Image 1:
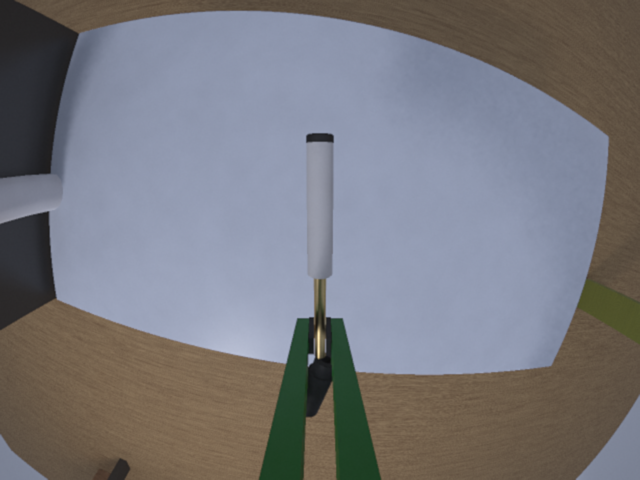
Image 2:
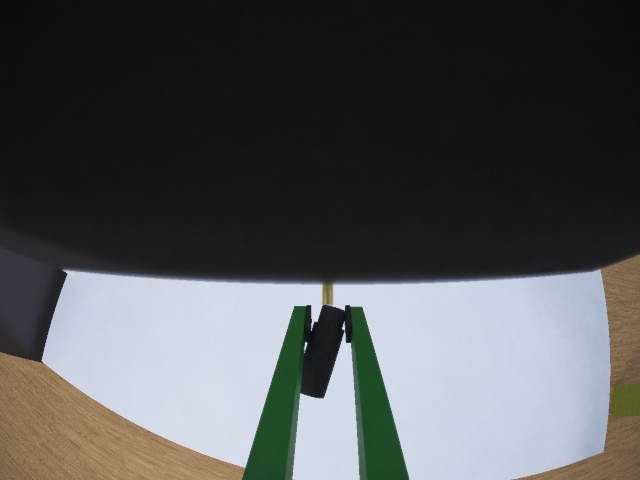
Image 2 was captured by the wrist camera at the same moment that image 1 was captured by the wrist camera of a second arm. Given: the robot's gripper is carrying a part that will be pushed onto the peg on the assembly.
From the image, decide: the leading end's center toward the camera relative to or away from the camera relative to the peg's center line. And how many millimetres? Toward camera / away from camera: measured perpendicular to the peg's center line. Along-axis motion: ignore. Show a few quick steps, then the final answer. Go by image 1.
Image 1: leading end at (326, 359), peg at (320, 355)
Image 2: leading end at (334, 308), peg at (327, 305)
Let g be the gap along the axis, d the offset away from image 1's camera, and s the offset to the right in image 1
s ≈ 3.5 mm
In image 1 it looks 2.4 mm out along the axis: 0.79 g - 0.62 d + 0.01 s = 2.4
In image 2 it looks 1.9 mm out along the axis: 0.98 g + 0.19 d = 1.9
Solving: g = 2.1 mm, d = -1.1 mm
Answer: toward, 1.1 mm
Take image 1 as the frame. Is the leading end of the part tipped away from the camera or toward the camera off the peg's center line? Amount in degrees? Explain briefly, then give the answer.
Leading end at (326, 359)
30 mm back along its center line: (311, 394)
If it were straight, that would be at (325, 396)
The difference has a component of 0.7 px away from the camera
At about 1.16 px/mm, that's 0.7 / 1.16 = 0.6 mm
Its rear end leans asin(0.6 / 30) = 1° that way, so its leading end points toward the camera
Answer: toward, 1 deg
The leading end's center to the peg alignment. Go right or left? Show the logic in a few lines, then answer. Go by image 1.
Leading end at (326, 359), peg at (320, 355)
Gap along the axis ≈ 2.1 mm
Pushed straight on, it lands at (326, 356)
Its miss has a component of 6.5 px right
Scale that way ≈ 1.87 px/mm
Offset = 6.5 / 1.87 = 3.5 mm
Answer: left
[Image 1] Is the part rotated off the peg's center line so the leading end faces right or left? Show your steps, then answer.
Leading end at (326, 359)
30 mm back along its center line: (311, 394)
If it were straight, that would be at (325, 396)
The difference has a component of 14.0 px left
At about 1.68 px/mm, that's 14.0 / 1.68 = 8.3 mm
Its rear end leans asin(8.3 / 30) = 16° that way, so its leading end points right
Answer: right
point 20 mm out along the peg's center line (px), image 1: (320, 381)
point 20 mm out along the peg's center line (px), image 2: (327, 344)
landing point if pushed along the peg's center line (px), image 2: (334, 304)
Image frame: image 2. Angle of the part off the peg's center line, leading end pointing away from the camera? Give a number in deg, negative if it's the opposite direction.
-1
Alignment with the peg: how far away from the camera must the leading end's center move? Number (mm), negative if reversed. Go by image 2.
1.2
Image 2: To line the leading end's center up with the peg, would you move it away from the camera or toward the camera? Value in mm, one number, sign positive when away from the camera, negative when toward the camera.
1.2
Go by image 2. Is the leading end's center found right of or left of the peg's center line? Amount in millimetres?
right, 3.5 mm
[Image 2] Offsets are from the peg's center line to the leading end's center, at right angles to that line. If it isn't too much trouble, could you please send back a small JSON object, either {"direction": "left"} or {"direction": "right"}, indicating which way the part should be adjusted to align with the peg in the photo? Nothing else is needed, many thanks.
{"direction": "left"}
